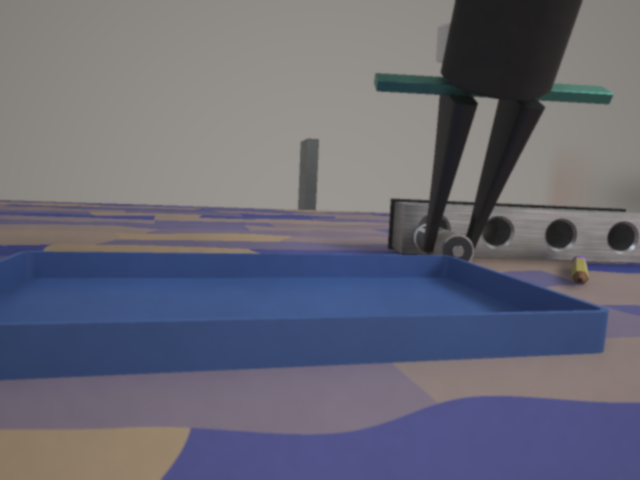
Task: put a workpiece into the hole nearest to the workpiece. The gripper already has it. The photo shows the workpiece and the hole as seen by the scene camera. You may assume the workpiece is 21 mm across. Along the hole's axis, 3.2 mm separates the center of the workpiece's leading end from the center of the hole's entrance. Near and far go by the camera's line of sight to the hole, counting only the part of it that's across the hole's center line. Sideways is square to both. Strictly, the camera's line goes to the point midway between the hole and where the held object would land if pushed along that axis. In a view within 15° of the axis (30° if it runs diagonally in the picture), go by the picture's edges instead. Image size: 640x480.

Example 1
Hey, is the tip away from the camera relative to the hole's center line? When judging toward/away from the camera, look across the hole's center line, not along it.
no
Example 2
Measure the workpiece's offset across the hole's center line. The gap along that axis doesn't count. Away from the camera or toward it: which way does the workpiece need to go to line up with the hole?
away
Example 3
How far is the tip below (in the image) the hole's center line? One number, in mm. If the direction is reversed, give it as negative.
7.5
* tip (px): (427, 237)
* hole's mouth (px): (434, 229)
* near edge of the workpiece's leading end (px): (414, 232)
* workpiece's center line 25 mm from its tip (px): (436, 241)
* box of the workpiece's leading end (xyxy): [413, 224, 440, 251]
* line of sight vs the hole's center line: 17 deg
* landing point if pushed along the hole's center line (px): (426, 237)
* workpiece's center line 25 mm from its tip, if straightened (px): (436, 241)
